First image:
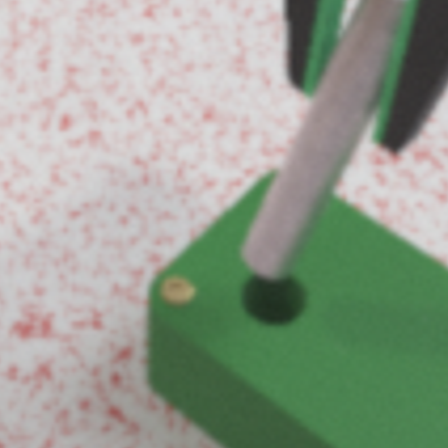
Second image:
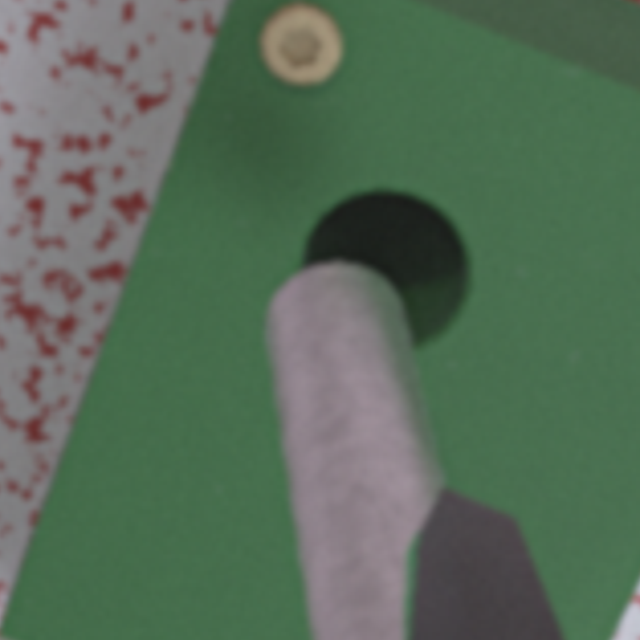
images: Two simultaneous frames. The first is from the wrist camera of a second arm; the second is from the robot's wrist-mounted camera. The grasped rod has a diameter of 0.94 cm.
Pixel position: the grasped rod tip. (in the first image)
(269, 256)
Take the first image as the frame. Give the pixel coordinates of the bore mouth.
(273, 296)
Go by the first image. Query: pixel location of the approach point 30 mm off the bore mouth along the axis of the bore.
(292, 195)
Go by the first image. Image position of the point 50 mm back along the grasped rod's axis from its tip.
(380, 32)
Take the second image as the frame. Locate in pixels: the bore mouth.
(384, 273)
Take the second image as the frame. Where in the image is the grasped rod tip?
(334, 326)
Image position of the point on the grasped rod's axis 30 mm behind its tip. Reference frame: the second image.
(385, 581)
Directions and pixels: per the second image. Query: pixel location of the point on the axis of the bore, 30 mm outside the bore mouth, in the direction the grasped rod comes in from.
(373, 426)
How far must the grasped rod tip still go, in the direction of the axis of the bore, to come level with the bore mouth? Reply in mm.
16 mm
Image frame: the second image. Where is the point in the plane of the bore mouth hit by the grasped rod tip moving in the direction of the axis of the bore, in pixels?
(343, 251)
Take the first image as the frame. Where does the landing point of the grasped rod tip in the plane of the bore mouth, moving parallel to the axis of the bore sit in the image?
(260, 306)
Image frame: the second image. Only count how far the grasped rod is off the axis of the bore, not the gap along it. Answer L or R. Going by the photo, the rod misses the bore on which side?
L
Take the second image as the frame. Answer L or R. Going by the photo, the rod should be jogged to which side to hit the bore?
R
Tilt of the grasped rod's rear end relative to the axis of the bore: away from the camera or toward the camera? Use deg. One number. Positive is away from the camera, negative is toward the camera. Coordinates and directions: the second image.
9
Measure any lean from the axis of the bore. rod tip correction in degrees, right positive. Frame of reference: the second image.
9
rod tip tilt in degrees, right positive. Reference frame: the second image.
-9
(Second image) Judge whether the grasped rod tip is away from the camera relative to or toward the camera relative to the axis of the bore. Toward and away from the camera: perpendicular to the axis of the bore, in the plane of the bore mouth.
toward
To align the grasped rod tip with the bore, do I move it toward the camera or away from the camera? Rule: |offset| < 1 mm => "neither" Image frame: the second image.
away
